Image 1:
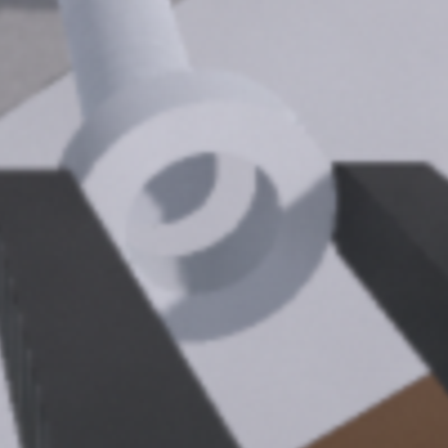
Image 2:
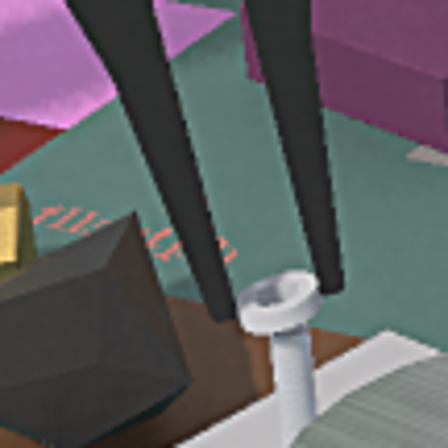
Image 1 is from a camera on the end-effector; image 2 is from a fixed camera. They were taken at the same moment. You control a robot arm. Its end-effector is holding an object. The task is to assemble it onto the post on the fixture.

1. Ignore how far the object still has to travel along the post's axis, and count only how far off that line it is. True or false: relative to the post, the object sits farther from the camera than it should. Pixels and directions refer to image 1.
False

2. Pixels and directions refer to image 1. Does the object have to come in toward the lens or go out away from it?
out

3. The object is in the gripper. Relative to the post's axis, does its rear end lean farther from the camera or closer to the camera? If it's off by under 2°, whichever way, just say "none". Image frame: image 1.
farther
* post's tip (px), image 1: x=155, y=169
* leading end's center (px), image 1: x=180, y=186
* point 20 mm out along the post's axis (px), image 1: x=200, y=349
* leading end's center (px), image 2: x=282, y=312
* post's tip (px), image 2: x=289, y=327
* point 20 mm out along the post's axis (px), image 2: x=278, y=233
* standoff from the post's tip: 3.9 mm
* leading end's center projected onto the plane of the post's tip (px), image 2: x=284, y=331
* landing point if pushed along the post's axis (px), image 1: x=171, y=155
